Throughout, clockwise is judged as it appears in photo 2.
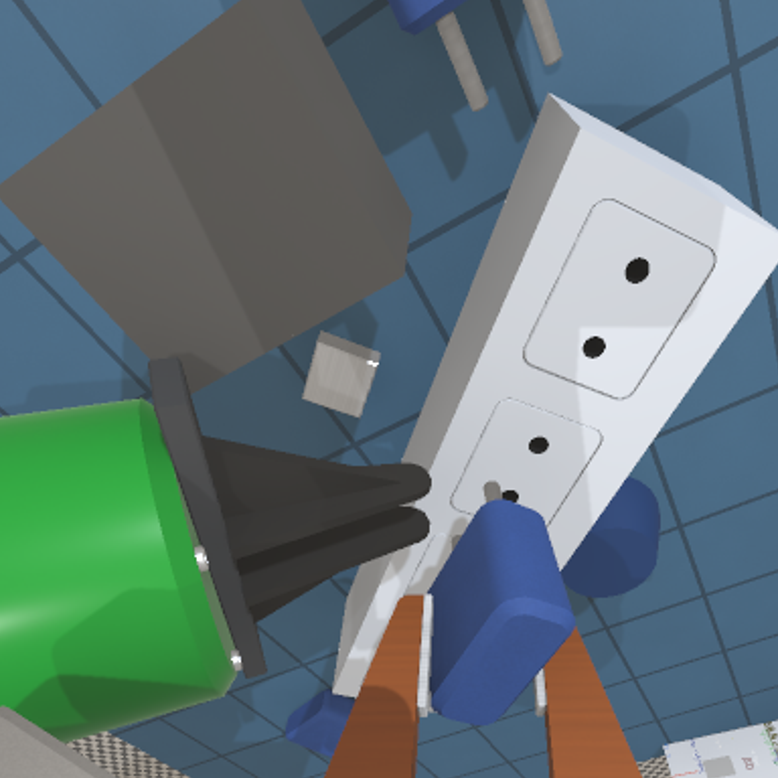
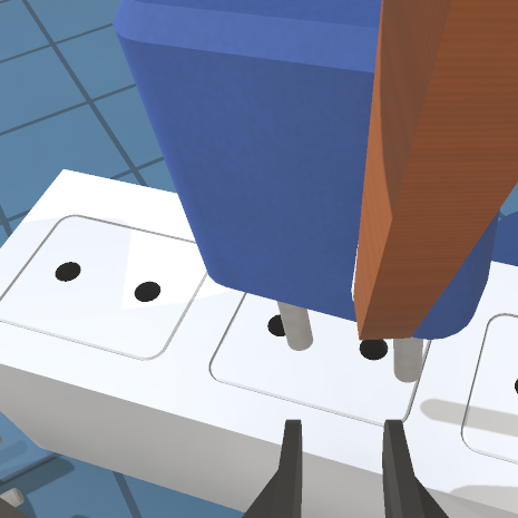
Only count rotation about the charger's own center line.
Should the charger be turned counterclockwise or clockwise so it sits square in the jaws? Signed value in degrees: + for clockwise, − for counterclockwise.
-28

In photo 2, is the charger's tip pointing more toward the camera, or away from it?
away
